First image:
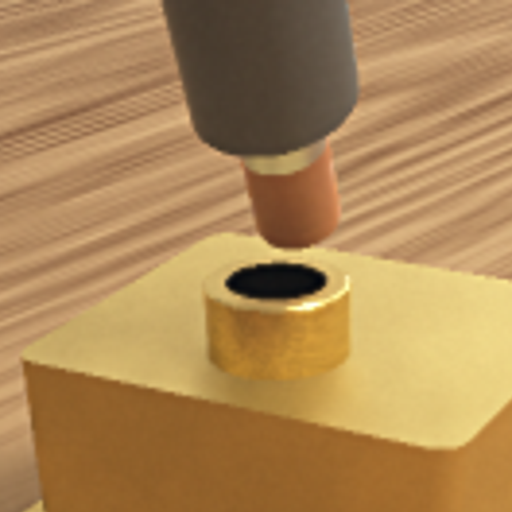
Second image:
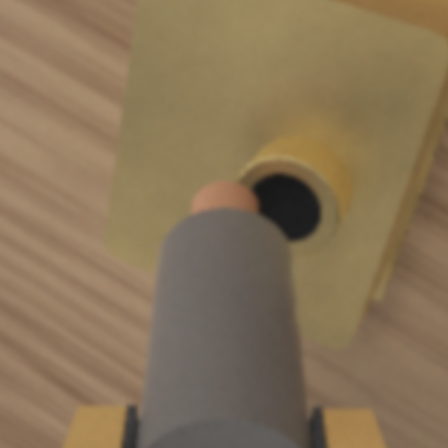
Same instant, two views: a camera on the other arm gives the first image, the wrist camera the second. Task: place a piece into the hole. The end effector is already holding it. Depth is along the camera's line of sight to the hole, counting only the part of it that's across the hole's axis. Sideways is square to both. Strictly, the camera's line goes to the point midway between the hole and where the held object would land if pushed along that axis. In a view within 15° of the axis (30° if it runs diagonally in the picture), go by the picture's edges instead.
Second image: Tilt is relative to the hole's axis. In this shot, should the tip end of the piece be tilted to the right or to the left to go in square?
It should be tilted to the right.
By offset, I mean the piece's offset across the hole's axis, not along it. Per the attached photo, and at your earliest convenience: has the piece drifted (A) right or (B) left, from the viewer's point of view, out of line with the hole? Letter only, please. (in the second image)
B
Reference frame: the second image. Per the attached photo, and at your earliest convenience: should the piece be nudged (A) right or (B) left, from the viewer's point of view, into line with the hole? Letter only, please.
A
